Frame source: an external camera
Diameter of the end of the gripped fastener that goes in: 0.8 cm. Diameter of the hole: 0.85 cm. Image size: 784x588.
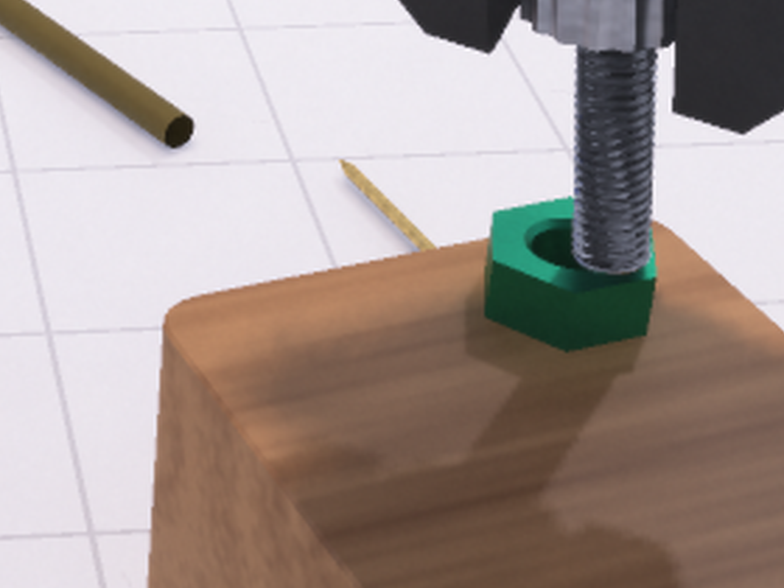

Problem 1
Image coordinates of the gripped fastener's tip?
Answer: [611, 255]
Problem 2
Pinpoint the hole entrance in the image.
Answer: [573, 243]
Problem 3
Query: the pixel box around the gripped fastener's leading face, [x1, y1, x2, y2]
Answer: [573, 235, 649, 275]
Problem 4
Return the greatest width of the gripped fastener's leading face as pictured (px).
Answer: 77 px
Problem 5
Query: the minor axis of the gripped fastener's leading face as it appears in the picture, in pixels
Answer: 40 px
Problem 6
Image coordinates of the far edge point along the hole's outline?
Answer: [576, 222]
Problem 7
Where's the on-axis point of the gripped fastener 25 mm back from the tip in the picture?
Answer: [616, 42]
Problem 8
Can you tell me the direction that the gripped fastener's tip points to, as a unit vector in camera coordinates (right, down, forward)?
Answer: [0.11, 0.87, 0.48]
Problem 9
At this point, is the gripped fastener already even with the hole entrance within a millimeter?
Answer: yes
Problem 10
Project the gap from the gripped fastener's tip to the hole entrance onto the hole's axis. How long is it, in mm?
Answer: 0.6 mm
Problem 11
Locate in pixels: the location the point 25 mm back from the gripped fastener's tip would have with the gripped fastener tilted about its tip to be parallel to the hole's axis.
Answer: [646, 42]
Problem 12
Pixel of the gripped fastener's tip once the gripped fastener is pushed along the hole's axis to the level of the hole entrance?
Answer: [610, 260]
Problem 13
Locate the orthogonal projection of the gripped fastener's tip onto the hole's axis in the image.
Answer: [573, 239]
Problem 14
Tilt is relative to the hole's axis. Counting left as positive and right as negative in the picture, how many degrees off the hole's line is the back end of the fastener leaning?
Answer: 6.4°
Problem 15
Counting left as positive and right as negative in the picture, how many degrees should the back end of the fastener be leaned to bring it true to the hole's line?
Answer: -6.4°
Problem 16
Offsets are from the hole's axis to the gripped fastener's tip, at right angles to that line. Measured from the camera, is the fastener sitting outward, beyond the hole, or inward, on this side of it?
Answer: Inward
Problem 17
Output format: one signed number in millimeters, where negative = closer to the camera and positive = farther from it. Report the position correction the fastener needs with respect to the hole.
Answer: 2.0
